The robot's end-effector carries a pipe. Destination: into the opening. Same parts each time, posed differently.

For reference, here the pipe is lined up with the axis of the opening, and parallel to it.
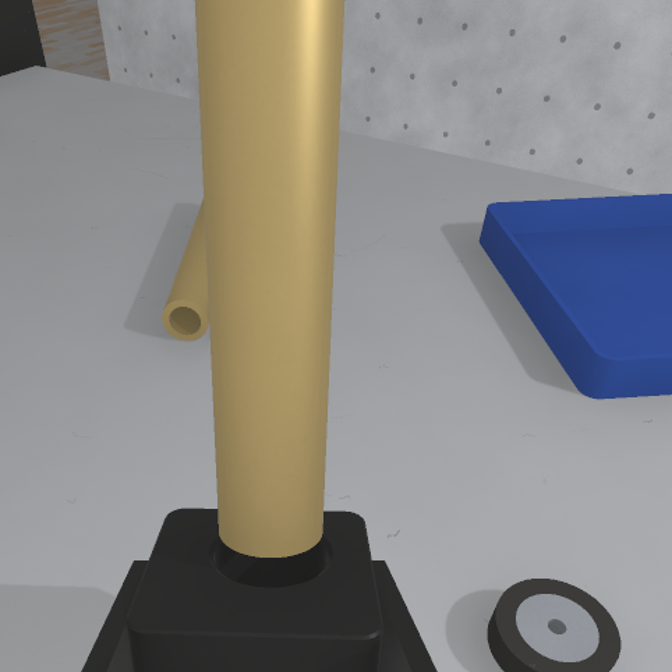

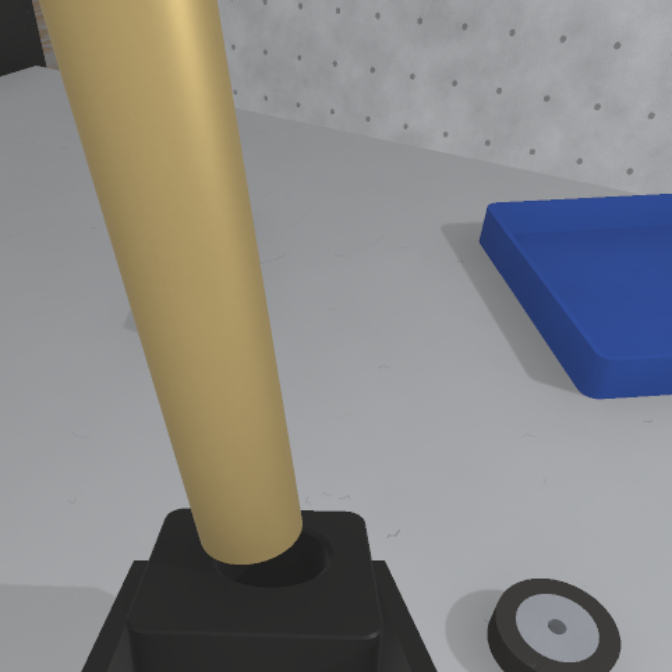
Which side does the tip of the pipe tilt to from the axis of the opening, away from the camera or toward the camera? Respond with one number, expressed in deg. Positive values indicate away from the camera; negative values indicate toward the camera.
+11

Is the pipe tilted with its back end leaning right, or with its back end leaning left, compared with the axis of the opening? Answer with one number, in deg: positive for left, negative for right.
+9

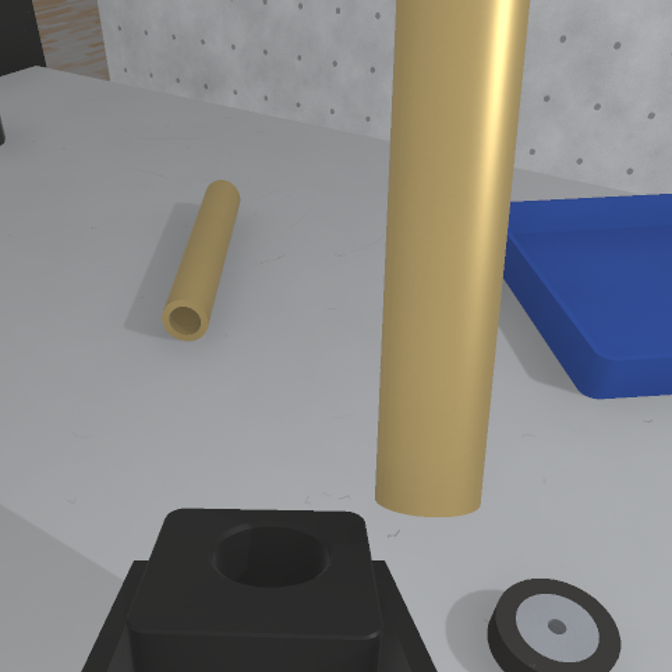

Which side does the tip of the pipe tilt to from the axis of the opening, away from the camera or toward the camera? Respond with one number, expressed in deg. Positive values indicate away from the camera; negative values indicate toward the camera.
-9

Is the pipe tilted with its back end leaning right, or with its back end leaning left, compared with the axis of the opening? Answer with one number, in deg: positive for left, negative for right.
+2

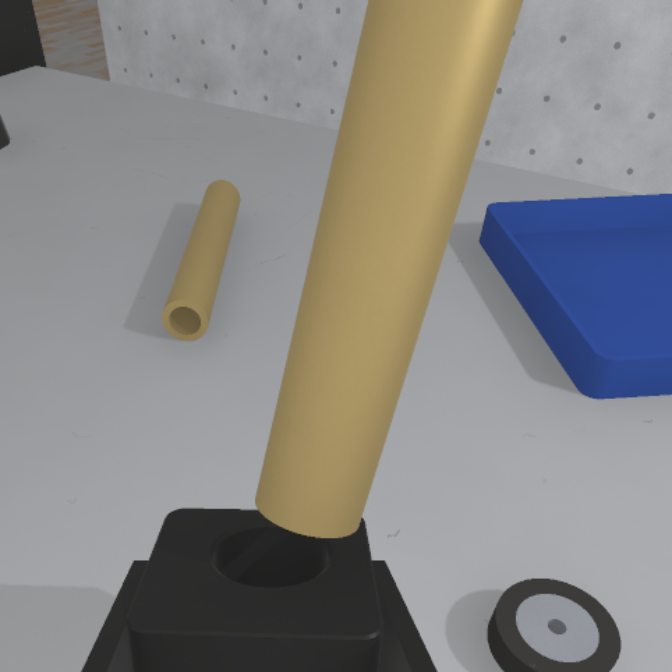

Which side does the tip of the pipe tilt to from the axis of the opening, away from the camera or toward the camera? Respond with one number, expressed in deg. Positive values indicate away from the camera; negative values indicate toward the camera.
-2

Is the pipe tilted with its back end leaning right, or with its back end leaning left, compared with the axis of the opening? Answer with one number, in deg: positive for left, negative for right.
-12
